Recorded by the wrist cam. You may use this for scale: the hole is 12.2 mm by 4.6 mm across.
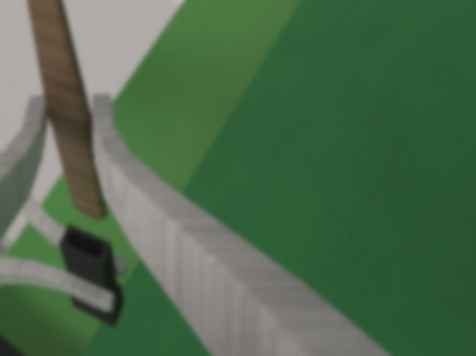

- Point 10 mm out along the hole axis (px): [81, 228]
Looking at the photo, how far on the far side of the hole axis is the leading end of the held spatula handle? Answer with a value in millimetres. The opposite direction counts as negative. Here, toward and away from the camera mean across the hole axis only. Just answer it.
0.1
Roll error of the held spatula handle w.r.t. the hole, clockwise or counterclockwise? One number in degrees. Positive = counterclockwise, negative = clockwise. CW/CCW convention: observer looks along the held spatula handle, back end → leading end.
-2
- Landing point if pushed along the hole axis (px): [95, 240]
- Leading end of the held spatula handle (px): [90, 213]
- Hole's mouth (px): [84, 243]
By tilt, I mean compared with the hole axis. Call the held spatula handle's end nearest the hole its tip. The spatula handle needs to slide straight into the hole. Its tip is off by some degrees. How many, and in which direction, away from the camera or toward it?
3 degrees, away from the camera.
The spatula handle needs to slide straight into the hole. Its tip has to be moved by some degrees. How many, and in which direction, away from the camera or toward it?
3 degrees, toward the camera.
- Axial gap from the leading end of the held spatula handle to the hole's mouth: 17.7 mm
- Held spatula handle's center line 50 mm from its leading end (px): [69, 116]
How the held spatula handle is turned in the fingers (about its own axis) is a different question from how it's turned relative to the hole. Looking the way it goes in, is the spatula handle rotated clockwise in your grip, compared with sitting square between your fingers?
Yes
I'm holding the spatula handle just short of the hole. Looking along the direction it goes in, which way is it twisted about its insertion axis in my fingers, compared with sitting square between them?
Clockwise
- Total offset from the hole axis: 3.5 mm
